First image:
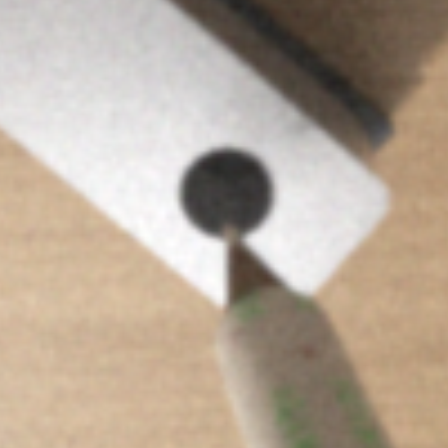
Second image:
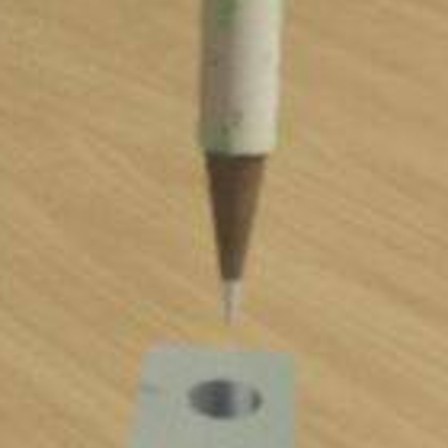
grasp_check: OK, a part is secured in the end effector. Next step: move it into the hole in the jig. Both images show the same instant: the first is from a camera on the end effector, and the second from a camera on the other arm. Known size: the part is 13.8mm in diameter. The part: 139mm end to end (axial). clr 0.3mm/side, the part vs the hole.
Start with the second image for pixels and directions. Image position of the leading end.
x=229, y=321
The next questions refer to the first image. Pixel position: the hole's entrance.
x=226, y=194
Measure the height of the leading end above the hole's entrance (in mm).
16.1 mm
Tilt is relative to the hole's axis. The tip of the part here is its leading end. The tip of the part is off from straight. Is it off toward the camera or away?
toward
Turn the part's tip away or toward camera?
away
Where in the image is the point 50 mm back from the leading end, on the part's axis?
x=306, y=416
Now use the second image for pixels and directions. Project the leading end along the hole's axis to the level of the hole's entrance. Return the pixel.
x=225, y=396
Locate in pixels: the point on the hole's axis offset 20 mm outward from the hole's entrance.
x=229, y=305
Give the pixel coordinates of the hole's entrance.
x=223, y=398
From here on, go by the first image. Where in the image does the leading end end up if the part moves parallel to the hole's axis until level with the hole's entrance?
x=230, y=199
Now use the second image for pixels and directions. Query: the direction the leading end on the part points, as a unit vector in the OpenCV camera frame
[-0.05, 0.96, 0.27]
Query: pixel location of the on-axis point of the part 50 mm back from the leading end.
x=238, y=49
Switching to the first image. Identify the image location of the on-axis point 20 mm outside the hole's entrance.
x=224, y=233
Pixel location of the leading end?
x=229, y=231
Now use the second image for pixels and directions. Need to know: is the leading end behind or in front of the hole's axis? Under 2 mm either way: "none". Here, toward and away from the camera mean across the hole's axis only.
none
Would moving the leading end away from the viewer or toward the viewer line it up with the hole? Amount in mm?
toward, 1.0 mm
